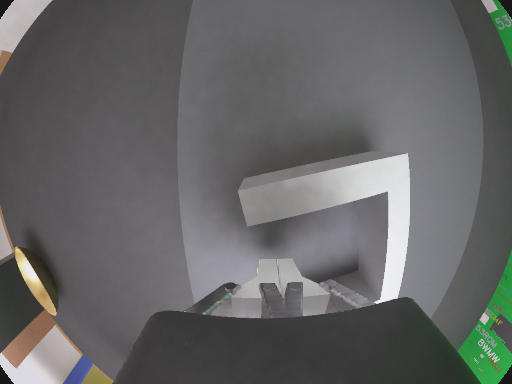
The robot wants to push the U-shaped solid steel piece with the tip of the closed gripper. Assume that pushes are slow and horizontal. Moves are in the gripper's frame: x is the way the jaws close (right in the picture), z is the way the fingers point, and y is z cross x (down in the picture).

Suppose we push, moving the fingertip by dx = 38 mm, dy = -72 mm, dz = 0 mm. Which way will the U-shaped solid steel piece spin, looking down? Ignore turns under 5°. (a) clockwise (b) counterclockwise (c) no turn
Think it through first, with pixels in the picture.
The push goes from (275, 273) to (358, 137).
In the picture, it goes mostly up.
The center of mass is at (348, 248).
The push's line passes left of the center of mass.
Pushing up, left of the center of mass, turns it clockwise.
Answer: a

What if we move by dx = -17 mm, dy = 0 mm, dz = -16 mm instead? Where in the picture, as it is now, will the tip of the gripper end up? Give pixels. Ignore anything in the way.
(241, 292)

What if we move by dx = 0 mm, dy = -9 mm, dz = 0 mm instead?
(276, 260)

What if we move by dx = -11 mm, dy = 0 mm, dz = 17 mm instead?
(255, 257)

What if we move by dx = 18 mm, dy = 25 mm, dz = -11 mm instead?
(305, 316)
